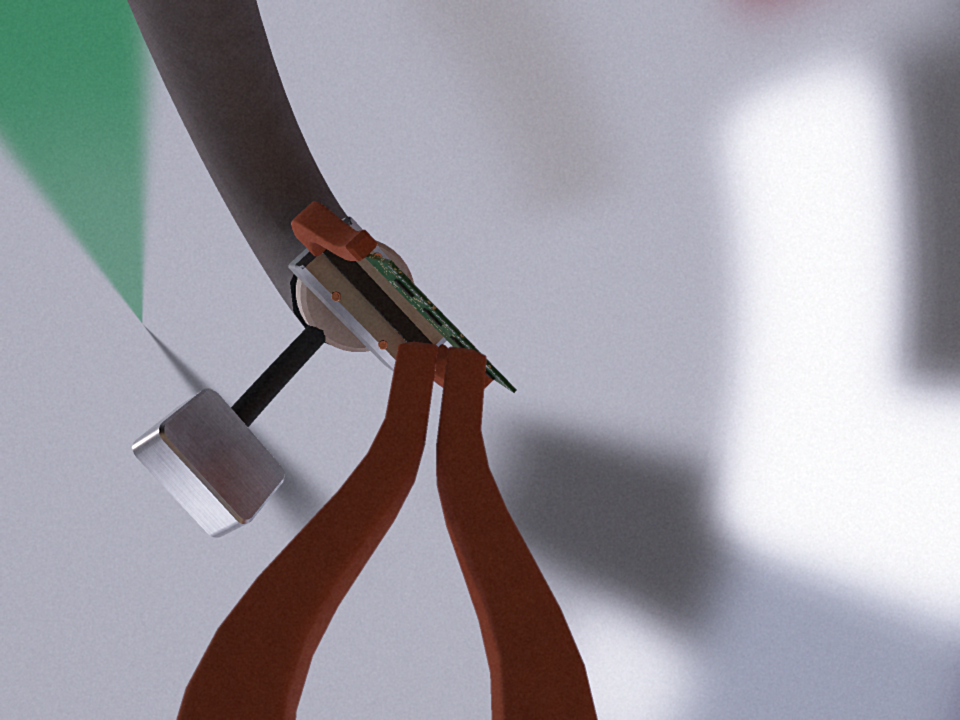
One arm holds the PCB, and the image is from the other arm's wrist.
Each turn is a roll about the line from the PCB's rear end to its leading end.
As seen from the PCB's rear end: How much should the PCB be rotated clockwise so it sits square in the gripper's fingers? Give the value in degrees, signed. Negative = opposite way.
-2
